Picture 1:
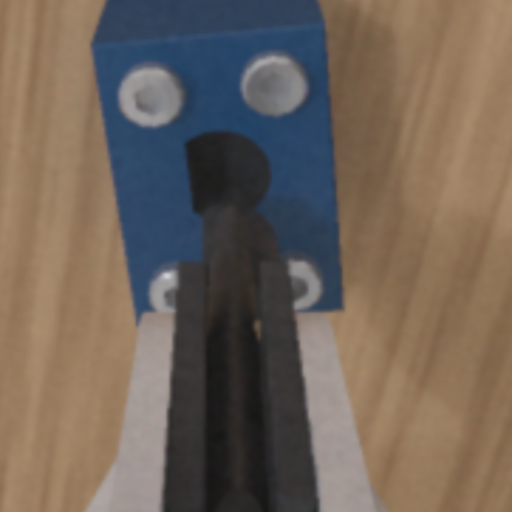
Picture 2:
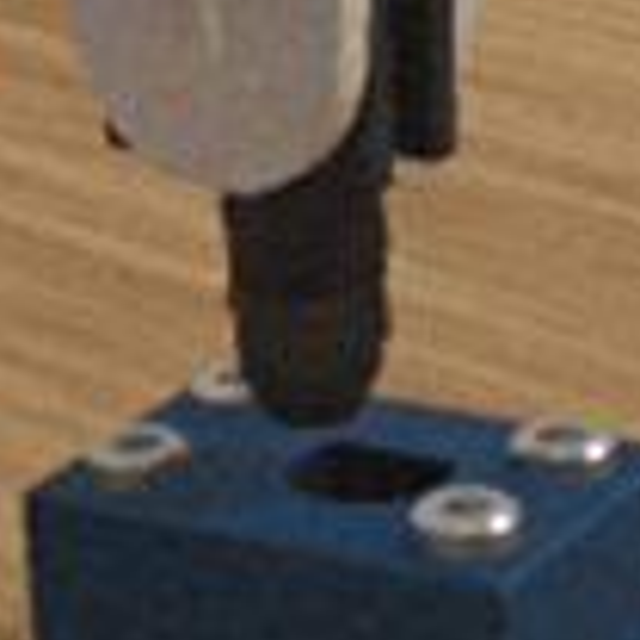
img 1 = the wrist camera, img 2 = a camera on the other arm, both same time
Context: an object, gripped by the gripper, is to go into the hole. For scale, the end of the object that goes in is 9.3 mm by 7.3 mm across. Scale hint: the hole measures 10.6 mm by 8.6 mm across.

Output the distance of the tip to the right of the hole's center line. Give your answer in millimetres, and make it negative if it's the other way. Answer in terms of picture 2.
-3
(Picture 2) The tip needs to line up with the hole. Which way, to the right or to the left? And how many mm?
Right, 3 mm
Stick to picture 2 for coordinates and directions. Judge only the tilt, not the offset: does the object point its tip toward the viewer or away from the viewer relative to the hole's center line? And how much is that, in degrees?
0°
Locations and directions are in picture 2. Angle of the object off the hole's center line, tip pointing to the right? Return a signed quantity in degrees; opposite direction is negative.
0
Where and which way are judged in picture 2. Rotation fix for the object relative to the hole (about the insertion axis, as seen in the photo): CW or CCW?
CCW
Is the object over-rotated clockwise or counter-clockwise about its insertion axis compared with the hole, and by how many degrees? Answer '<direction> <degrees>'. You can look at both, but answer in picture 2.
clockwise 6
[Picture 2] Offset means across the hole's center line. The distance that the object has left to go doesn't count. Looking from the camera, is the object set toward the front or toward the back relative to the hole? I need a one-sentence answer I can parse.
It is set toward the back.
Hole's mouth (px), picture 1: (220, 175)
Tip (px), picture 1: (229, 225)
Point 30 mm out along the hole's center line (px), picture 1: (222, 409)
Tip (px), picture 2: (313, 411)
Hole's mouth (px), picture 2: (370, 469)
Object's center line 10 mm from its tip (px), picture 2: (305, 261)
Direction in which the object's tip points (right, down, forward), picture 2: [0.10, 0.92, 0.39]
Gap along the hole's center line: 4 mm
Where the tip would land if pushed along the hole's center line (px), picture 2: (316, 463)
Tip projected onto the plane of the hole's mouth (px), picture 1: (228, 205)
